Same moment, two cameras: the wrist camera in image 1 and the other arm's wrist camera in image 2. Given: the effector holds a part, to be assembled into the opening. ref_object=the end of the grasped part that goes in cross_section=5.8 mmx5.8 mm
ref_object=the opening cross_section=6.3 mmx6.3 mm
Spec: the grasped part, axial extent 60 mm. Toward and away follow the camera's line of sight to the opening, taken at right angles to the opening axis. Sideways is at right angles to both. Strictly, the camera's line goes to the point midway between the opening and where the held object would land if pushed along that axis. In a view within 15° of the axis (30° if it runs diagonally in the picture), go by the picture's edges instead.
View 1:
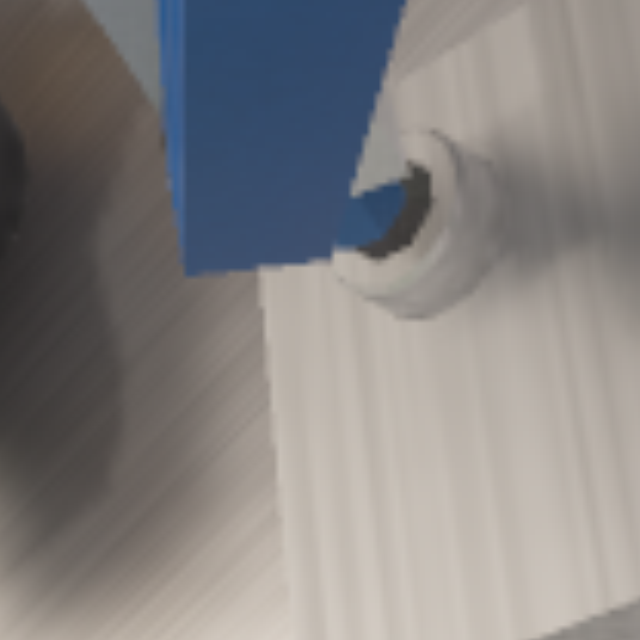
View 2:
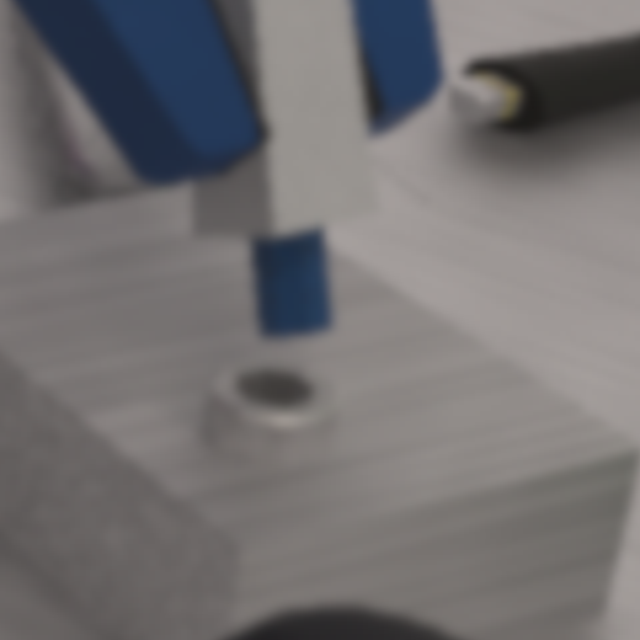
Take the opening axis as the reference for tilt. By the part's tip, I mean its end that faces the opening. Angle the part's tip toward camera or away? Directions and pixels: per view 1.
toward
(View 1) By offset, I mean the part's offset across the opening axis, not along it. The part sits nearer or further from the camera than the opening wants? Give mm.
Nearer, 2.0 mm.
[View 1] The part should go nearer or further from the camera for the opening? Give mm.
Further, 2.0 mm.
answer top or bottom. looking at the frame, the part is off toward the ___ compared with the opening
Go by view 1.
bottom
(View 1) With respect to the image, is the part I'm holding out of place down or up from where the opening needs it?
down
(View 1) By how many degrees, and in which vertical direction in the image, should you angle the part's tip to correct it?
16° up
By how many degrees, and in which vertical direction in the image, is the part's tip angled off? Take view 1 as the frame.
16° down
